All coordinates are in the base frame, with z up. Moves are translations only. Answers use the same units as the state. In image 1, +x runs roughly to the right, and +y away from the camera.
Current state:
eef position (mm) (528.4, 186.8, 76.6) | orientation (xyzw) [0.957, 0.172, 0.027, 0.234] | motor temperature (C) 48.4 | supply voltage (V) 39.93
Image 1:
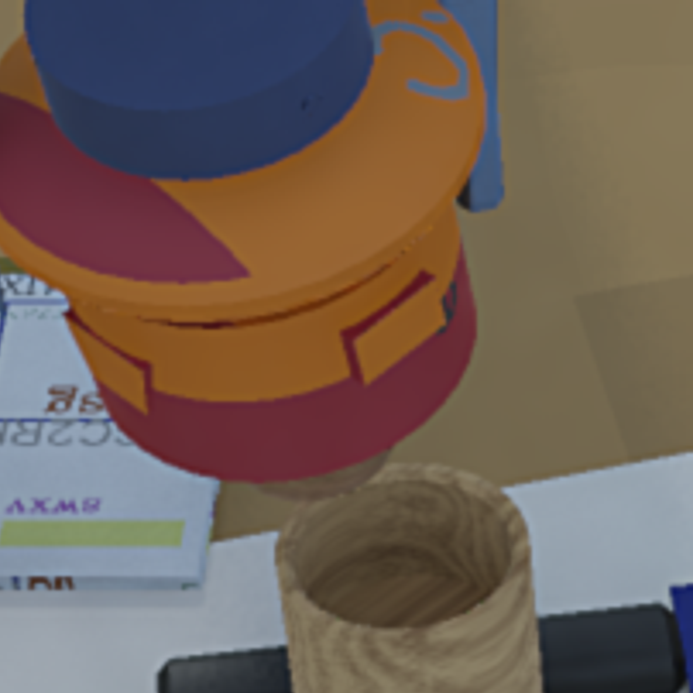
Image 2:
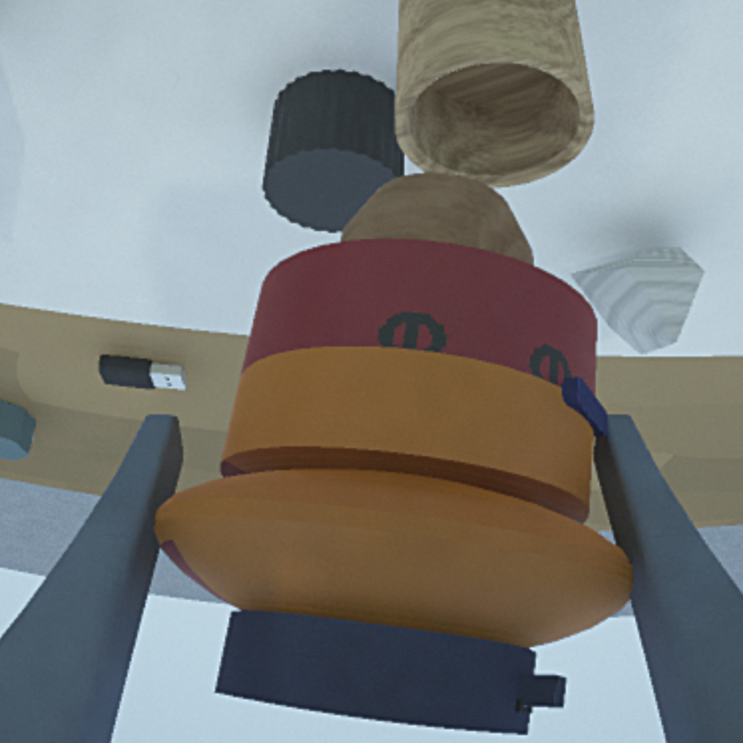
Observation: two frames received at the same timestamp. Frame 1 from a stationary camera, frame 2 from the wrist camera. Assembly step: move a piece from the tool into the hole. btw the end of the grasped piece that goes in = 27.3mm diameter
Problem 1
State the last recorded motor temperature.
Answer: 48.4 C
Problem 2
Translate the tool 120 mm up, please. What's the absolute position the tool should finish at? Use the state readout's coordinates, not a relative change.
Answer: (528.4, 186.8, 196.6)
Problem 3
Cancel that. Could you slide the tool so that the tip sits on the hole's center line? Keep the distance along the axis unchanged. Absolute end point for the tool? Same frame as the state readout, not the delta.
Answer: (537.6, 187.3, 76.6)
